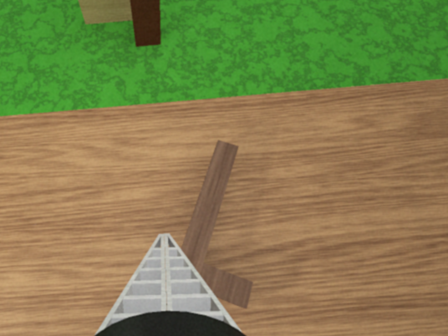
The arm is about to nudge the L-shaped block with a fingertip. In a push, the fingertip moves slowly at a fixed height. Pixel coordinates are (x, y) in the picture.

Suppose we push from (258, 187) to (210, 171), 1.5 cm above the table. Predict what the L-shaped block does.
It slides, and turns counterclockwise by about 15° (seen from above).
